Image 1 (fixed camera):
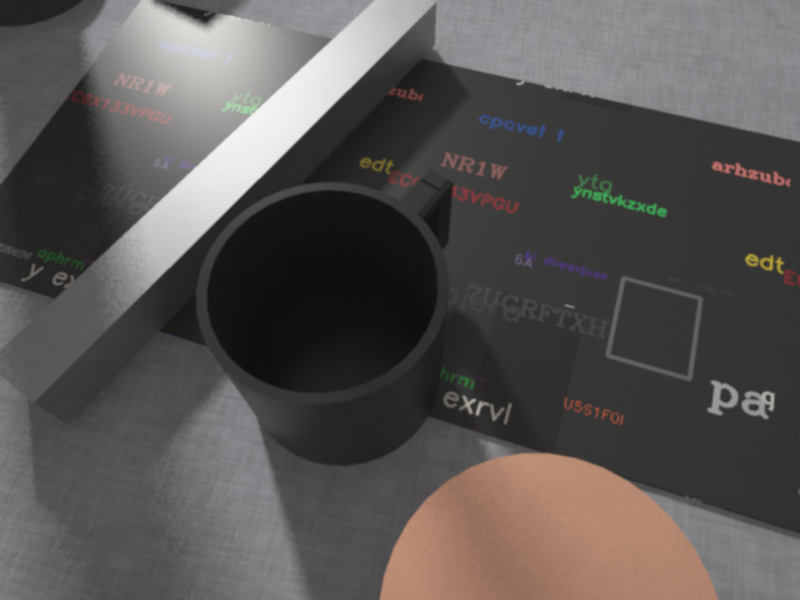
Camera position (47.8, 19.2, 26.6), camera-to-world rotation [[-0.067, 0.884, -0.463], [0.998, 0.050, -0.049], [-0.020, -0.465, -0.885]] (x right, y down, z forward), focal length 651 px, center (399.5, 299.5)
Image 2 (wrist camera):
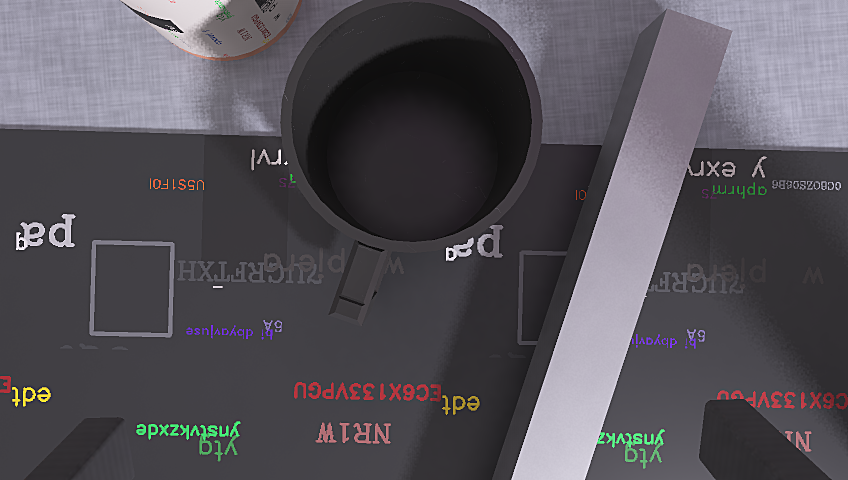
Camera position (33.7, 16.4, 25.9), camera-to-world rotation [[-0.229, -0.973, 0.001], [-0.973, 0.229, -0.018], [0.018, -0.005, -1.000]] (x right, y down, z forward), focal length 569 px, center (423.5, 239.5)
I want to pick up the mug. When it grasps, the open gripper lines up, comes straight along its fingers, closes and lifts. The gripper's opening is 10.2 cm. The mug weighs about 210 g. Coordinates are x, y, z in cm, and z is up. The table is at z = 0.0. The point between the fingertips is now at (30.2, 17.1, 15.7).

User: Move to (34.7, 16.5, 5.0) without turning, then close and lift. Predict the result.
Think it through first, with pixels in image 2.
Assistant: Open fingertips: (265, 219) and (542, 212)
Their height above the table: 5.0 cm
Way in: clear.
The fingers overlap it by 3.0 cm from their tips.
Width at the pads: 6.5 cm
Once gripped, the pads press on it head-on.
Weight: about 210 g
Center of mass: (407, 159)
The pads can hold that.
Answer: It's held firmly, and lifts cleanly.

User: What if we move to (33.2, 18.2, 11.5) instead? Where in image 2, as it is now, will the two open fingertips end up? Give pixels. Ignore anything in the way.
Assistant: (144, 280) and (549, 270)
